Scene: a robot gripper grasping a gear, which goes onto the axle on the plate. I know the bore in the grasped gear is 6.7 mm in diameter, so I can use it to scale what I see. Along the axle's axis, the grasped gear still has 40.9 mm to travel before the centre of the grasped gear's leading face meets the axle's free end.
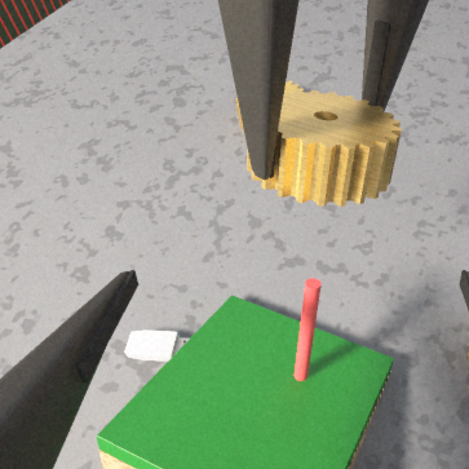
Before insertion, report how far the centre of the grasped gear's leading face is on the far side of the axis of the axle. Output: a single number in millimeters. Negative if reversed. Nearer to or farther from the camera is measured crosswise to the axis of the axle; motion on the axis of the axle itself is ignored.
1.9
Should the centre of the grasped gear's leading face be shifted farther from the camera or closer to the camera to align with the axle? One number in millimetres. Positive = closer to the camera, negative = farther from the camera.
1.9
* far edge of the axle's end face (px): (313, 278)
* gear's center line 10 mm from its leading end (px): (323, 137)
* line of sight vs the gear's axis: 64°
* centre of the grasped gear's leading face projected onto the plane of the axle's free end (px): (306, 278)
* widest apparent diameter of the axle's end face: 16 px
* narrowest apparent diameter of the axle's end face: 10 px
